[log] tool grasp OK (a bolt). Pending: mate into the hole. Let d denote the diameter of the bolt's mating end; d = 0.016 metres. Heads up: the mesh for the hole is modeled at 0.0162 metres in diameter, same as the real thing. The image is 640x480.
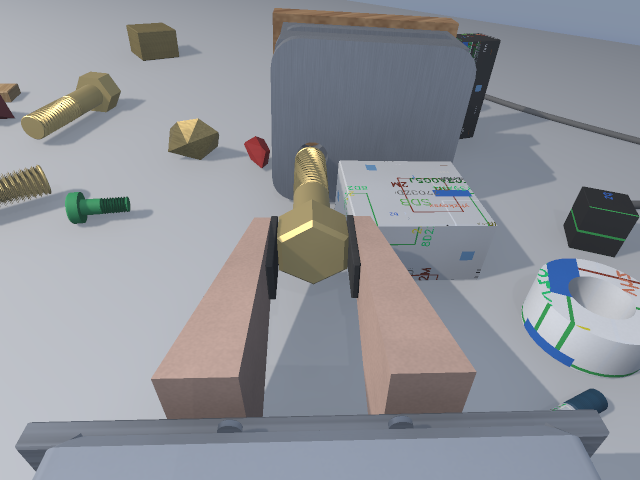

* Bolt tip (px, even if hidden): (310, 160)
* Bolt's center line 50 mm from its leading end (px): (311, 211)
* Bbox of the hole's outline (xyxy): [296, 142, 327, 171]
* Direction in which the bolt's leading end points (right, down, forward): [-0.03, -0.58, 0.82]
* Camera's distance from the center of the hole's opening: 22.0 cm
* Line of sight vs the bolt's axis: 24 degrees
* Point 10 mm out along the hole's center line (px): (312, 166)
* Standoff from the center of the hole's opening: 2.0 mm
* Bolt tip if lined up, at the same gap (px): (312, 158)
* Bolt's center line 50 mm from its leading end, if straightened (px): (310, 215)
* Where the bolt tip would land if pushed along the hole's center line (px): (310, 158)
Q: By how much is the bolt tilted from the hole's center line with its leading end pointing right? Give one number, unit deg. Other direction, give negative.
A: -1
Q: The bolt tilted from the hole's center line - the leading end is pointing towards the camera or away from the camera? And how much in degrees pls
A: Away, 2 degrees
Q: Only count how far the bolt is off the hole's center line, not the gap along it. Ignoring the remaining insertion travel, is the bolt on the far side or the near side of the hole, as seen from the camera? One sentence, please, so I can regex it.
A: It is on the far side.
